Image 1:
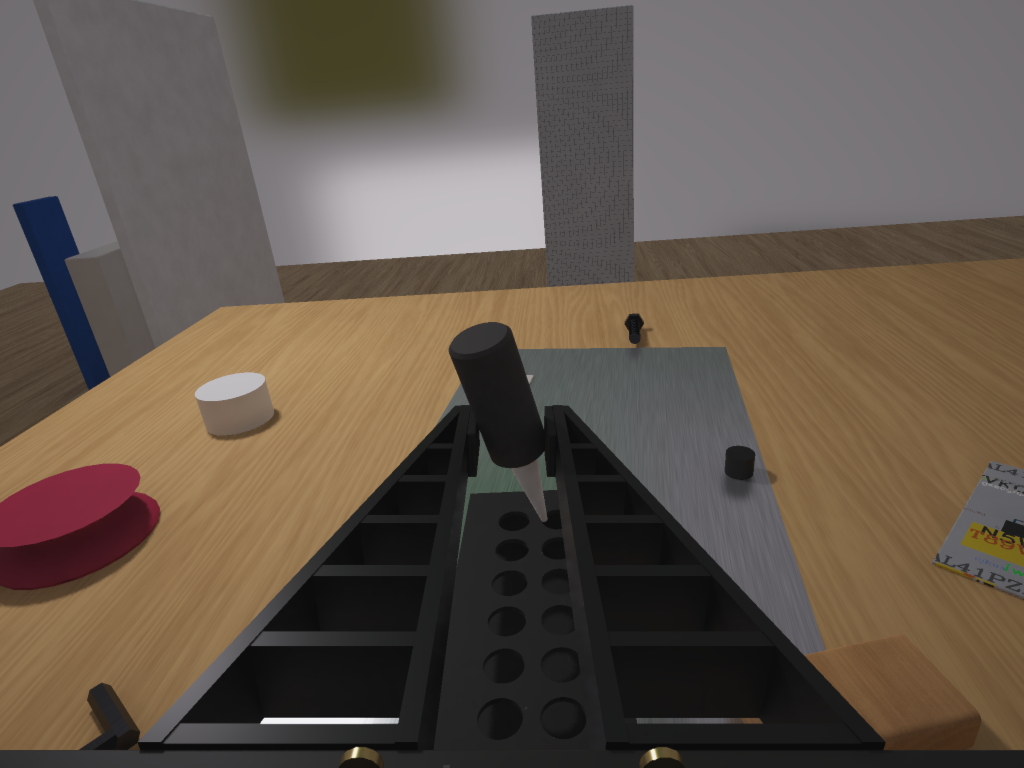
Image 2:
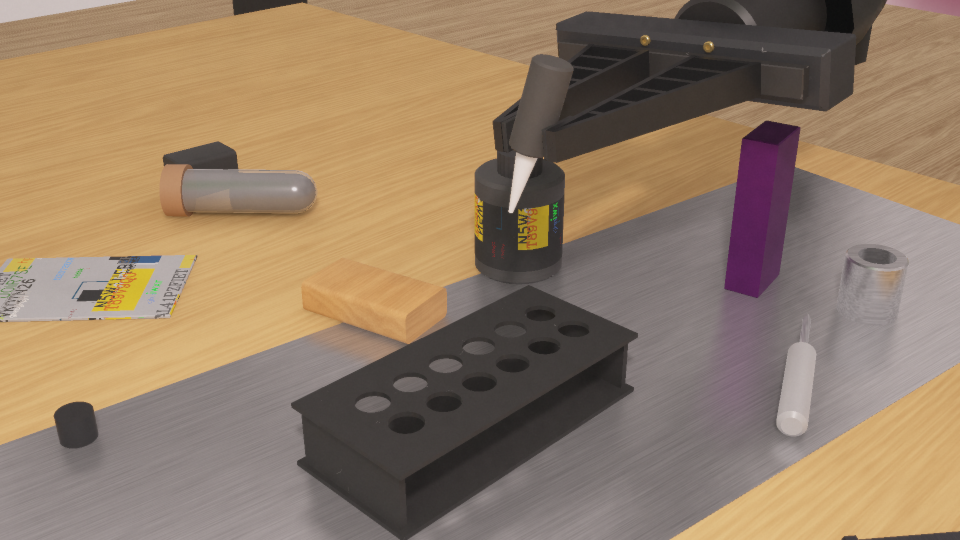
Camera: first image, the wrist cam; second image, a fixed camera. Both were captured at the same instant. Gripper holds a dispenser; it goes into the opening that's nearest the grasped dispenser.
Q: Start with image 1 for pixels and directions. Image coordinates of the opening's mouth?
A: x=561, y=664
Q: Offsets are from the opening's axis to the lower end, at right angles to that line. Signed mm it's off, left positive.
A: 2 mm
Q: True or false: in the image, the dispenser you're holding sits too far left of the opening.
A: True
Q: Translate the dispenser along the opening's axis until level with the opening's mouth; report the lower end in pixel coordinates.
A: x=555, y=656
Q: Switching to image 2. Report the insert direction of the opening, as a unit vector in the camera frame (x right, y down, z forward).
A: [0.00, 0.89, 0.46]
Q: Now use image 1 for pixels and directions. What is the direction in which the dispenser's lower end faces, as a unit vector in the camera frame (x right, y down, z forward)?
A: [0.28, 0.80, 0.53]
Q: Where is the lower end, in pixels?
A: x=544, y=519
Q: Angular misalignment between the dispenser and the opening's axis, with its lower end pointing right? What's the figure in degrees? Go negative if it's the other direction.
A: 11.2
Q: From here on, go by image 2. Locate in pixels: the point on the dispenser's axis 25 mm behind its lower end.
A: x=526, y=157
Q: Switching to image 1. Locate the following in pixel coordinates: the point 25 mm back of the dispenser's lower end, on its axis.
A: x=522, y=459
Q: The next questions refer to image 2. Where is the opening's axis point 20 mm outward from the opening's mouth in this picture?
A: x=510, y=289
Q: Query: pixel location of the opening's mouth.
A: x=510, y=329
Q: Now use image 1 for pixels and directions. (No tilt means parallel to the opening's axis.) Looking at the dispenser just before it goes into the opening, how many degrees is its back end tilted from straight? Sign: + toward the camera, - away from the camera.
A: +8.2°
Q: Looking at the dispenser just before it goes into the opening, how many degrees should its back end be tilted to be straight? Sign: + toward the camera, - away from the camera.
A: -8.2°
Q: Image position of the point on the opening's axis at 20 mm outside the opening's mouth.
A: x=558, y=620
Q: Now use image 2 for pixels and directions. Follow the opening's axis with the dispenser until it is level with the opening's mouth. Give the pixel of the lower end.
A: x=509, y=333
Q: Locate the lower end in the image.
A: x=510, y=211
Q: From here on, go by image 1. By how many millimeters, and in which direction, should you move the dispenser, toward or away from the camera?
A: 3 mm toward the camera
